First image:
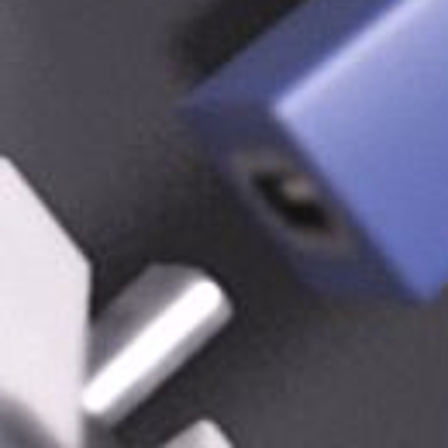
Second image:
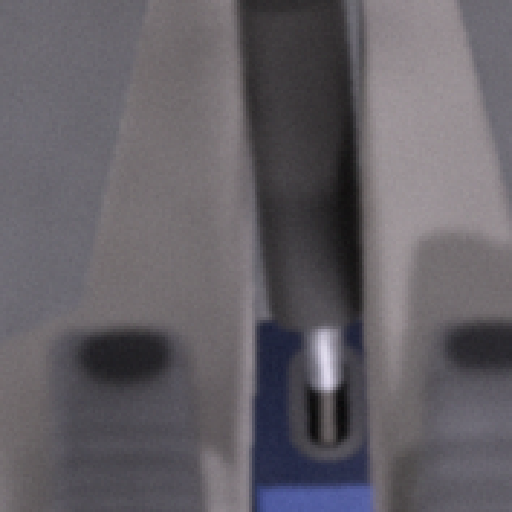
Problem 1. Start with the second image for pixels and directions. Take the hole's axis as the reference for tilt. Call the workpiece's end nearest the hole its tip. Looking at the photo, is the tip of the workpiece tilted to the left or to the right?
To the right.
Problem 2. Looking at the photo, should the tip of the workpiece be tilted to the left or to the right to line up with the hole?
To the left.
